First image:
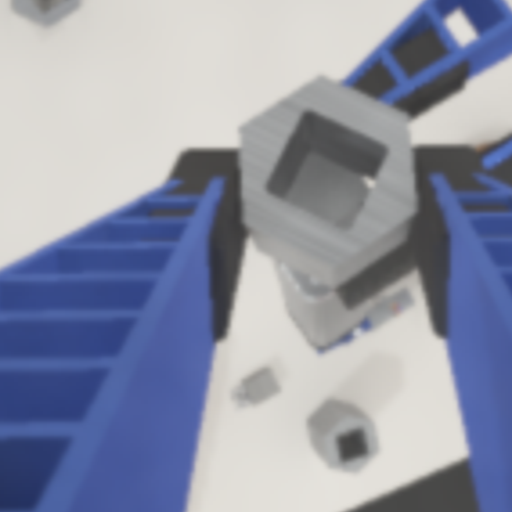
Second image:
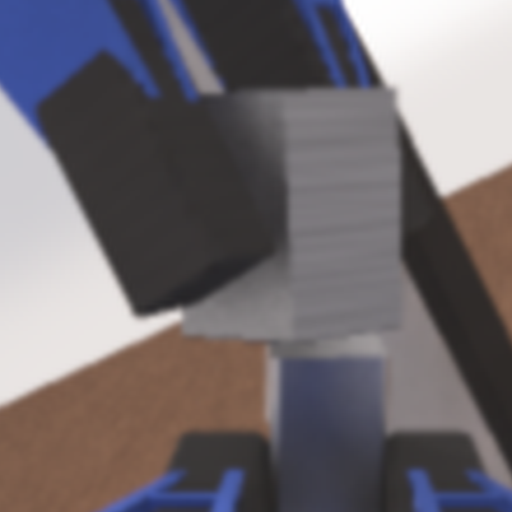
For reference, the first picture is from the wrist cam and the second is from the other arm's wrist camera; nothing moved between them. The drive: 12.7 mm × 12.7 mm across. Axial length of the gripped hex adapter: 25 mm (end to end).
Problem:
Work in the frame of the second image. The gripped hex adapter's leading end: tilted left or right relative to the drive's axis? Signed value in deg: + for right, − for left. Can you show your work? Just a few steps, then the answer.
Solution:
Leading end at (292, 322)
20 mm back along its center line: (284, 137)
If it were straight, that would be at (290, 138)
The difference has a component of 6.2 px left
At about 9.35 px/mm, that's 6.2 / 9.35 = 0.7 mm
Its tail end leans asin(0.7 / 20) = 2° that way, so its leading end points right
So: 2

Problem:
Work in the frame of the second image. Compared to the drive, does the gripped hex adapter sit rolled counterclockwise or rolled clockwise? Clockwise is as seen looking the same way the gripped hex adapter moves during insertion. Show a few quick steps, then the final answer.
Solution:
Across its leading end, its midline runs from (190, 336) to (385, 310)
Matched to the drive, that would run from (178, 327) to (404, 318)
So it's rolled about 28° counterclockwise
So: Counterclockwise
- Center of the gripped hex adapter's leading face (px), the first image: (328, 204)
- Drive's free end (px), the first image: (320, 185)
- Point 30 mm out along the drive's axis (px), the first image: (318, 129)
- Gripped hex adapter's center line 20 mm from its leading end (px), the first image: (327, 176)
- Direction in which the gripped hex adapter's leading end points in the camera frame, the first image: [0.00, 0.20, 0.98]
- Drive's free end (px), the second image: (326, 345)
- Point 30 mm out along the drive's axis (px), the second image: (326, 63)
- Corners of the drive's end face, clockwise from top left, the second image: (267, 334), (377, 333), (389, 356), (270, 358)
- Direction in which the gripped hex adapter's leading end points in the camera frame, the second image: [0.03, 0.96, 0.27]
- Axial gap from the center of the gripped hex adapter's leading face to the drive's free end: 2.3 mm
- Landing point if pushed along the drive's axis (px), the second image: (292, 343)
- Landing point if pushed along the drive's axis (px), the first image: (328, 207)

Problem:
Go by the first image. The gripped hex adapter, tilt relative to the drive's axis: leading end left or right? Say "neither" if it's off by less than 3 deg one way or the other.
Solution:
neither

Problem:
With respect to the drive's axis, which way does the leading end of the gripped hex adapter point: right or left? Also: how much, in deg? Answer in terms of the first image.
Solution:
0 deg
